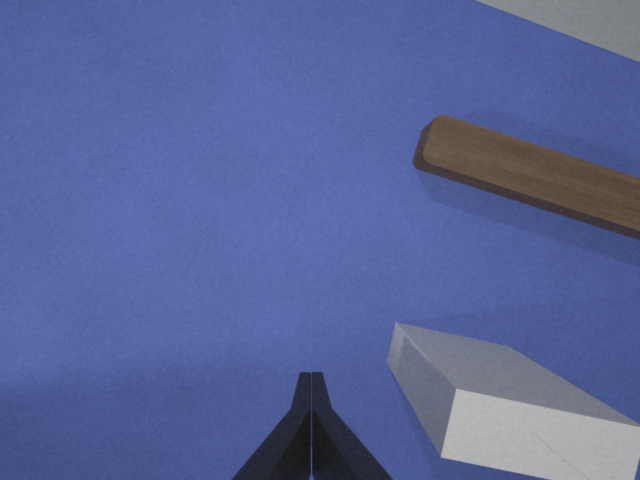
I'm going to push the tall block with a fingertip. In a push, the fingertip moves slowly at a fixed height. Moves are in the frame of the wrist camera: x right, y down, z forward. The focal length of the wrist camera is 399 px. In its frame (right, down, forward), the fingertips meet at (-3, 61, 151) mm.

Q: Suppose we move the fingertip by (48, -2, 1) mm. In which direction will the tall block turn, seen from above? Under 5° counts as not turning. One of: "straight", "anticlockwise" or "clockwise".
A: straight
